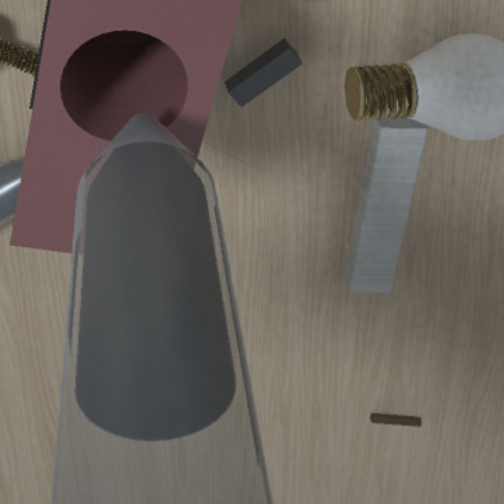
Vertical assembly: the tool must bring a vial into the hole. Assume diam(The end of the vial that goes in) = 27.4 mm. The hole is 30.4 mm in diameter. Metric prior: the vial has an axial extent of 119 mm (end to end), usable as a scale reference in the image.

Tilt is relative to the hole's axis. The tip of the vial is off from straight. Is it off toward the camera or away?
toward
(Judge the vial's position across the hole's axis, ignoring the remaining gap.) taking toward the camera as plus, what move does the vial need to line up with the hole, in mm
+4 mm
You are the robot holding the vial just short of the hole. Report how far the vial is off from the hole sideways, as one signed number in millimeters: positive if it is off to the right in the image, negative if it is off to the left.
+4 mm
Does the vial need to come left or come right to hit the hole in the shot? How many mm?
Left, 4 mm
